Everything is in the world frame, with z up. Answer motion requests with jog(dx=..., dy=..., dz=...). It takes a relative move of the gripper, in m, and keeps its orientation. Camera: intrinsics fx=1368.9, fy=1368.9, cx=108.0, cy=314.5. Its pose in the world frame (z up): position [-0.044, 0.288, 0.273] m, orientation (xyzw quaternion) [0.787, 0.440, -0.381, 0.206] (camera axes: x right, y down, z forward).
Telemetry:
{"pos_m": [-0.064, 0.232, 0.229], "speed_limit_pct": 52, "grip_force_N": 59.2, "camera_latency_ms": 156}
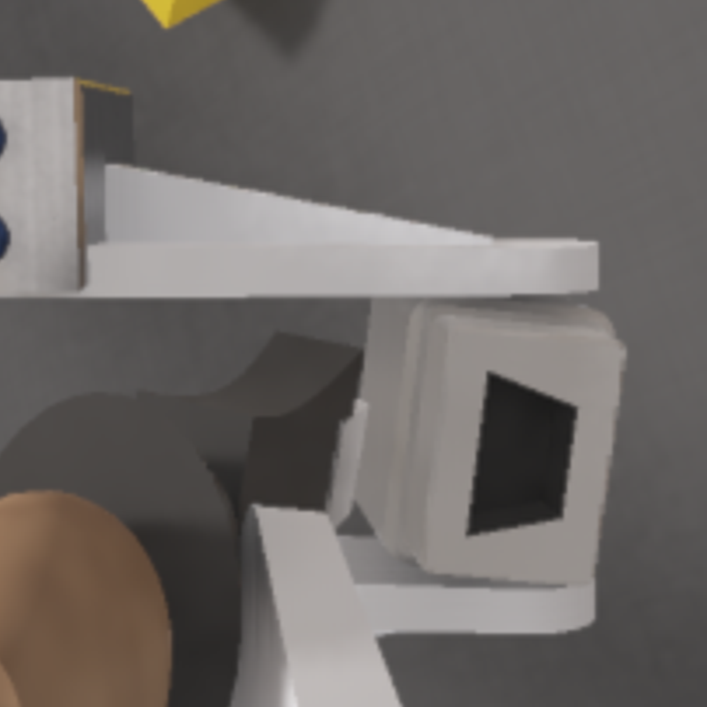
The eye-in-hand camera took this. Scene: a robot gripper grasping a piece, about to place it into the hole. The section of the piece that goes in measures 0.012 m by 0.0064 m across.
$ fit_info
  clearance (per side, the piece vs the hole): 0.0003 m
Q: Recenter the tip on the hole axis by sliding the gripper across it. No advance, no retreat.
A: jog(dx=0.006, dy=0.008, dz=-0.012)

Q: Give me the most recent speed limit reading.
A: 52%

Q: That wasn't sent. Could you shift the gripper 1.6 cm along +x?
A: jog(dx=0.016, dy=0.000, dz=0.000)
